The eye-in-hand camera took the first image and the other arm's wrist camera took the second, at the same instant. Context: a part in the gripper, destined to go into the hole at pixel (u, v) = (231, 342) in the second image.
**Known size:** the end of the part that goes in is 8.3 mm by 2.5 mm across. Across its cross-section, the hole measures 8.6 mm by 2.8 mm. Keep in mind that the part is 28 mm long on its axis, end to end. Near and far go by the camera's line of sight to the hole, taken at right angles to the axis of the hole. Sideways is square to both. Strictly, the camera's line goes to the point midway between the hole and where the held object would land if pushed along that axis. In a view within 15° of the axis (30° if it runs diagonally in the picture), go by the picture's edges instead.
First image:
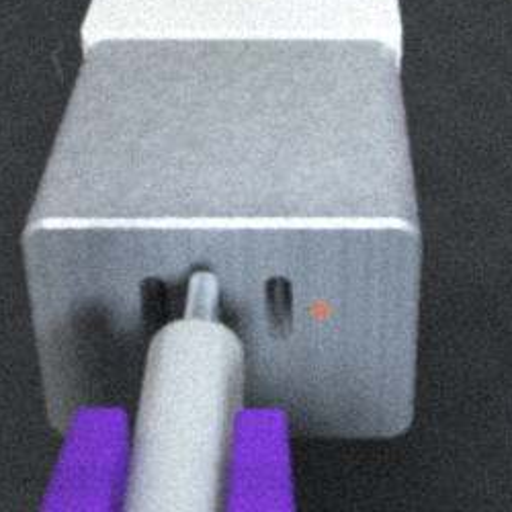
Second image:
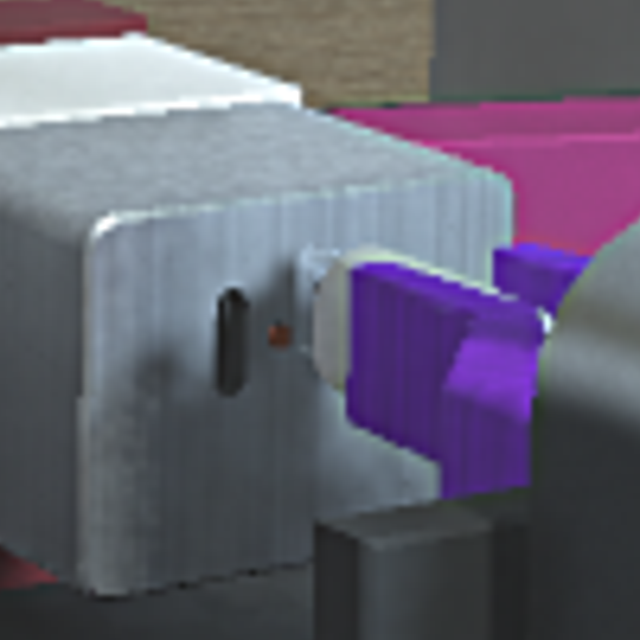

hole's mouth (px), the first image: (155, 308)
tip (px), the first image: (204, 302)
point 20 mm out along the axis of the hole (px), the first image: (122, 493)
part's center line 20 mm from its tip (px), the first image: (181, 494)
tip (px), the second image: (309, 299)
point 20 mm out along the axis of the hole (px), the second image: (372, 404)
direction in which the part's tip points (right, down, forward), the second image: [-0.61, -0.13, 0.78]
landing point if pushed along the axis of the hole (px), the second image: (292, 292)
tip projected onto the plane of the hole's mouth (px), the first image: (207, 283)
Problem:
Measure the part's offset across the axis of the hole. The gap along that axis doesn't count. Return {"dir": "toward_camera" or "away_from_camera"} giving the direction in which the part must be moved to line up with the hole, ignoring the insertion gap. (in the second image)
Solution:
{"dir": "toward_camera"}
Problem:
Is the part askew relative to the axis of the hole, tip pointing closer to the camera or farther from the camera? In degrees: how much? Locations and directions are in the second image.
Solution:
0°
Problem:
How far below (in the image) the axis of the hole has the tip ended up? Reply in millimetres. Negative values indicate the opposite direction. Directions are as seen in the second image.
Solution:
-5.3
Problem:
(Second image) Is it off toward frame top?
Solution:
Yes
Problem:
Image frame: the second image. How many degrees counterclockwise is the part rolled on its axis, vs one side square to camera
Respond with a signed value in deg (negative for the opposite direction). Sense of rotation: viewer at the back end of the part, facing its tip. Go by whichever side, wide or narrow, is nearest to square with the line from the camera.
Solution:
25
